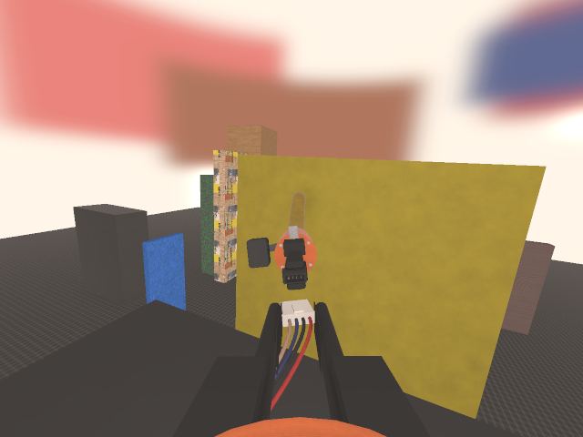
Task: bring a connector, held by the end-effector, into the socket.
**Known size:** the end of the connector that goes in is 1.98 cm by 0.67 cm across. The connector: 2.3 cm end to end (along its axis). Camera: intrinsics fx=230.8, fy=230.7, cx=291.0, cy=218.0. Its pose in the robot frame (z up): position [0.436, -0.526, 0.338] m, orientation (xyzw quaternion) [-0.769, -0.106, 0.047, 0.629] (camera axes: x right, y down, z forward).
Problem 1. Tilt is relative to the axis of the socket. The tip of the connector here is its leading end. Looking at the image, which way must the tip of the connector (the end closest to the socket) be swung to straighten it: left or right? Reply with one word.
right

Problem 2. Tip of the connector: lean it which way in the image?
Right

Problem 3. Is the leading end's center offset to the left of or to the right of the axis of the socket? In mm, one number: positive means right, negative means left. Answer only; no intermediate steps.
0.0

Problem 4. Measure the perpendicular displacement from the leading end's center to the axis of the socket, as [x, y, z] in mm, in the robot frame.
[0.0, 0.0, 0.1]

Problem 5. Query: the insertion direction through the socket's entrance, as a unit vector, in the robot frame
[-0.18, 0.96, -0.19]
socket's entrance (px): (294, 278)
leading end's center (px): (294, 305)
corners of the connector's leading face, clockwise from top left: (279, 301), (307, 298), (307, 308), (280, 311)
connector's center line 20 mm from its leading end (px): (298, 317)
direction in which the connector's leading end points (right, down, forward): [-0.14, 0.00, 0.99]
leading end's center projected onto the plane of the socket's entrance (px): (294, 278)
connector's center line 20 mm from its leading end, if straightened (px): (293, 317)
